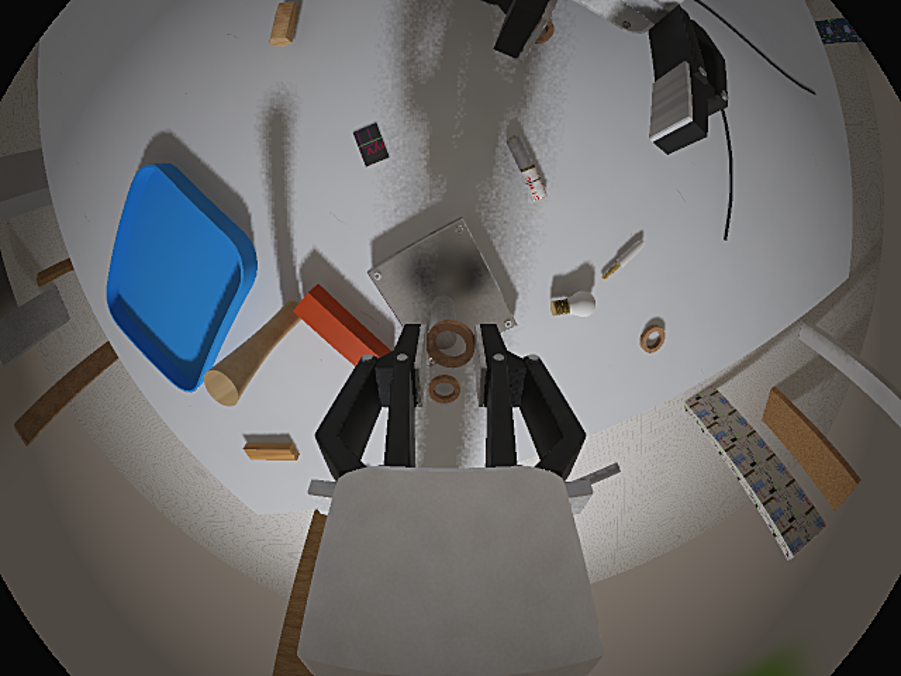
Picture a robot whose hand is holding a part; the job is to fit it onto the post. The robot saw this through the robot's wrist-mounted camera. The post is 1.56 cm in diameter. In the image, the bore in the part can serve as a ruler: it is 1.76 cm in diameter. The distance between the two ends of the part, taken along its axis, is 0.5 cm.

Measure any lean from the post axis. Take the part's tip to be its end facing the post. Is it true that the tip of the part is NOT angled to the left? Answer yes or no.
yes
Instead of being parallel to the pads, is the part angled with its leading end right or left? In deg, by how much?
Unclear from this view: somewhere between 2° right and 35° right. I'd look again from closer, or from another side.
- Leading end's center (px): (451, 341)
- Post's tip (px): (442, 337)
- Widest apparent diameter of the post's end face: 28 px
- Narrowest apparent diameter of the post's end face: 25 px
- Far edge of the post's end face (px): (443, 349)
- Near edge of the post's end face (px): (442, 324)
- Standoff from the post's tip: 3.9 mm
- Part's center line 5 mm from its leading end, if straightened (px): (451, 346)
